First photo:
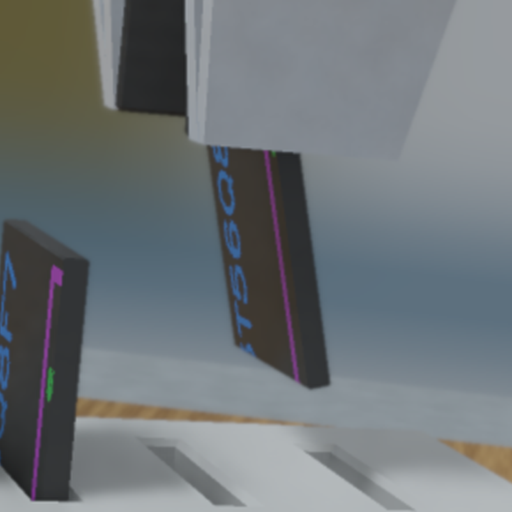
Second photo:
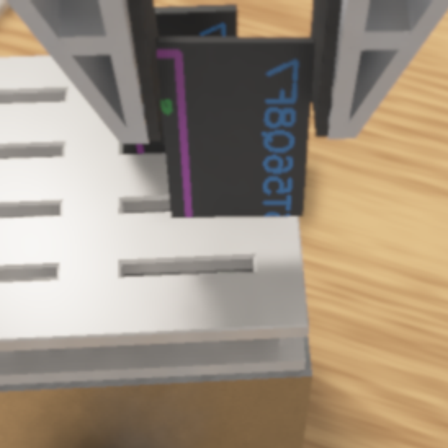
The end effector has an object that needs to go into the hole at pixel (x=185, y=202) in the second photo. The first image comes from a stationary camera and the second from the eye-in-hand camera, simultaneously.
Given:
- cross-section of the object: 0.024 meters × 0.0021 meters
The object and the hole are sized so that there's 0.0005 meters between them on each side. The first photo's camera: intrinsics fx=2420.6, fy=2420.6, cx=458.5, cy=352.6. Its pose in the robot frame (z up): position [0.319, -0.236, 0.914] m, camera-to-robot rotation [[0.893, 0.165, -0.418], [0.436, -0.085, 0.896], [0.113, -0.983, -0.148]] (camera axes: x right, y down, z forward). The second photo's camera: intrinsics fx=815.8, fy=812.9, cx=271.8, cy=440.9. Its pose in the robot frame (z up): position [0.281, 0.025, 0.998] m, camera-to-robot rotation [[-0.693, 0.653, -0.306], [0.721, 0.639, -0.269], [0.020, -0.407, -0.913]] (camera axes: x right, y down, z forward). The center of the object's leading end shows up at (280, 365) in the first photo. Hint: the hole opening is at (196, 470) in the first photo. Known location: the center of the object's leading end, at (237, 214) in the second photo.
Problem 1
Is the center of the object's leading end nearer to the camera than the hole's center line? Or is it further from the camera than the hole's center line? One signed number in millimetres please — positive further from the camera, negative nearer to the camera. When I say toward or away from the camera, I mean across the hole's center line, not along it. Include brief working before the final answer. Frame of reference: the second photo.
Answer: The second photo: bottom at (237, 214), hole at (185, 202)
The first photo: bottom at (280, 365), hole at (196, 470)
Let g be the gap along the axis, d the offset away from the second photo's camera, and s the offset to the right in the second photo
s ≈ 9.5 mm
In the second photo it looks -2.9 mm out along the axis: 0.65 g + 0.76 d - 0.03 s = -2.9
In the first photo it looks 10.1 mm out along the axis: 0.98 g - 0.06 d + 0.2 s = 10.1
Solving: g = 7.8 mm, d = -10.1 mm
So: -10.1
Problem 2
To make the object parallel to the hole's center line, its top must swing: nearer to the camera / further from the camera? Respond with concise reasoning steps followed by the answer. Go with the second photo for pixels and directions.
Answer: Bottom at (237, 214)
30 mm back along its center line: (236, 52)
If it were straight, that would be at (233, 81)
The difference has a component of 33.8 px further from the camera
At about 4.8 px/mm, that's 33.8 / 4.8 = 7.0 mm
Its top leans asin(7.0 / 30) = 13° that way, so its bottom points nearer to the camera
So: nearer
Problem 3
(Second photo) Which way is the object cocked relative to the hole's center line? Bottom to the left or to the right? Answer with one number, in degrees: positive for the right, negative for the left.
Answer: -2
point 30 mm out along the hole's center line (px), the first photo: (231, 123)
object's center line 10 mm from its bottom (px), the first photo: (265, 258)
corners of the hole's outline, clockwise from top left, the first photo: (143, 438), (176, 440), (255, 505), (220, 504)
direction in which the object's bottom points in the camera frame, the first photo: [0.12, 0.97, 0.21]
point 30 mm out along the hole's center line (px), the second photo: (171, 78)
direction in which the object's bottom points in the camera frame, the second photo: [-0.03, 0.61, 0.79]
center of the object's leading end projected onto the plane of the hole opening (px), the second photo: (238, 241)
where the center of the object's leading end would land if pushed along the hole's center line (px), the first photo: (272, 449)
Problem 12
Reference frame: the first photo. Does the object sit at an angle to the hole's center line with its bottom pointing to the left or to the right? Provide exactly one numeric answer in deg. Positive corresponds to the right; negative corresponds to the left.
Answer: 13
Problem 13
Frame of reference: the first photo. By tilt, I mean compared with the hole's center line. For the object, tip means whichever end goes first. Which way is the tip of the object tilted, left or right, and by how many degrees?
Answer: Right, 13 degrees
